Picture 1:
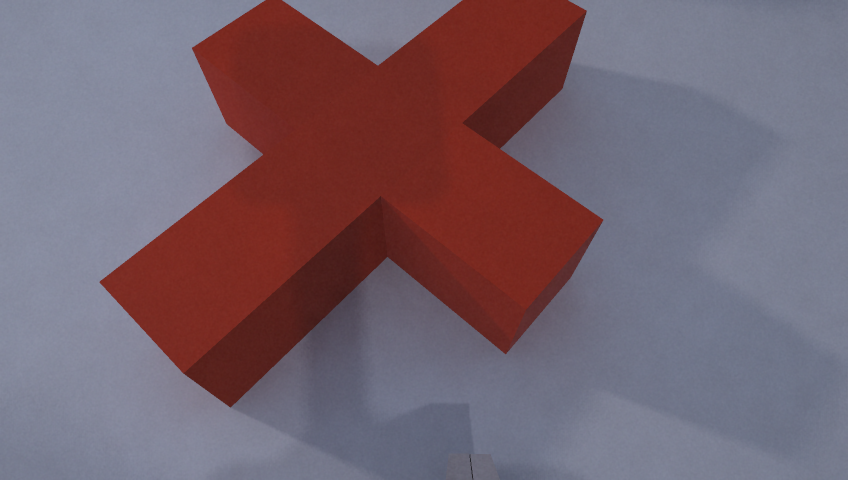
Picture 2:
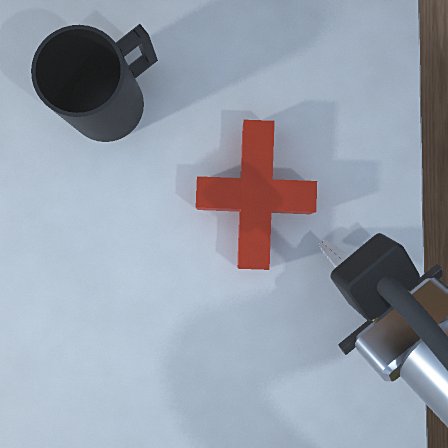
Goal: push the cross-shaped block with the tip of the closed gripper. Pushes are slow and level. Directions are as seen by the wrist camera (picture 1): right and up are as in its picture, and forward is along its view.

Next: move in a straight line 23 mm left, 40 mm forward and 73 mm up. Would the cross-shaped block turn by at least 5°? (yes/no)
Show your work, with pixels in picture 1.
The push goes from [468, 465] to [374, 147].
In picture 1, it goes mostly up.
The center of mass is at [382, 163]. Projected to the push's height, it's at [383, 168].
The push's line passes through the center of mass.
Pushing up, through the center of mass, slides it with almost no turn.
Answer: no
